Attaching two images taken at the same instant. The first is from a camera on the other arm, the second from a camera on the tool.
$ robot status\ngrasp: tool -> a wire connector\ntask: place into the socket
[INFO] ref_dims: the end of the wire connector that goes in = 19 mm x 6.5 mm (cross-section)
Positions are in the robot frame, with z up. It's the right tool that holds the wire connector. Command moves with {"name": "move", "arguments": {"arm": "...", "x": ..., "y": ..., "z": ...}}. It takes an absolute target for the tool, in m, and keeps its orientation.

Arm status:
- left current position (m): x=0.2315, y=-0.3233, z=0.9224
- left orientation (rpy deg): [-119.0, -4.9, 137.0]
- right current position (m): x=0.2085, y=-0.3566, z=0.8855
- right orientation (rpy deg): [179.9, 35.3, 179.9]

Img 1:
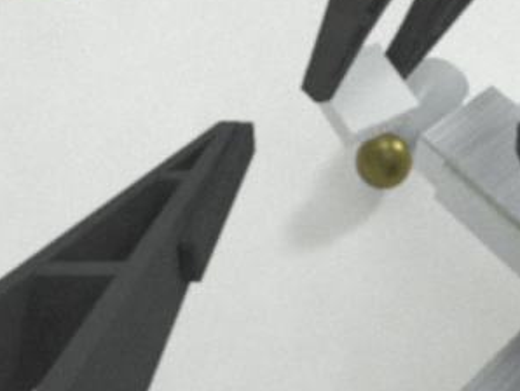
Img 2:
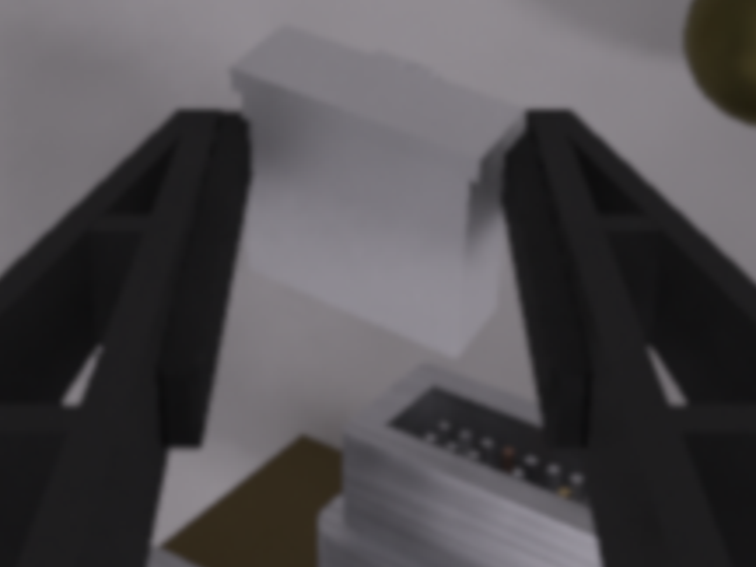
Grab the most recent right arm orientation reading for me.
[179.9, 35.3, 179.9]
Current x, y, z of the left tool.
x=0.2315, y=-0.3233, z=0.9224
